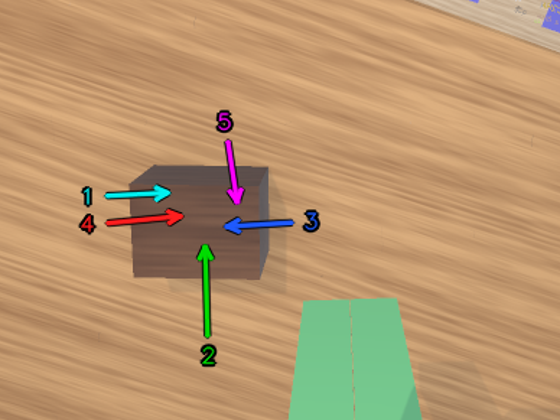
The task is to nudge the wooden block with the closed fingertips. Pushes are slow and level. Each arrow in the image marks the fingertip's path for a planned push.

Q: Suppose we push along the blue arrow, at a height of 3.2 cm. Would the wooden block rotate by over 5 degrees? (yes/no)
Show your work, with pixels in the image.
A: The push goes from [291, 222] to [227, 226].
In the image, it goes mostly left.
The center of mass is at [204, 219]. Projected to the push's height, it's at [198, 228].
The push's line passes through the center of mass.
Pushing left, through the center of mass, slides it with almost no turn.
Answer: no
